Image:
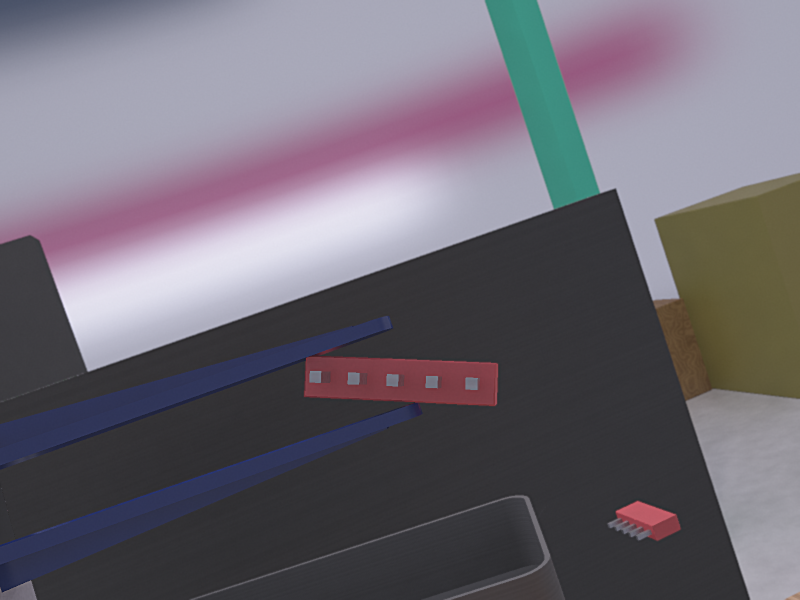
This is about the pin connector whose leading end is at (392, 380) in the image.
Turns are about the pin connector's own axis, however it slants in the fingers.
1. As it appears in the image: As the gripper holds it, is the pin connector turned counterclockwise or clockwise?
clockwise

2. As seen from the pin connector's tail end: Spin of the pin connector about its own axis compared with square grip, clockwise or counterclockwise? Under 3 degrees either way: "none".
counterclockwise

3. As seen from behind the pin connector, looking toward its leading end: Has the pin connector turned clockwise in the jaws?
no

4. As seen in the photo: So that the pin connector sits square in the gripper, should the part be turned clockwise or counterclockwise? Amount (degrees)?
21 degrees counterclockwise
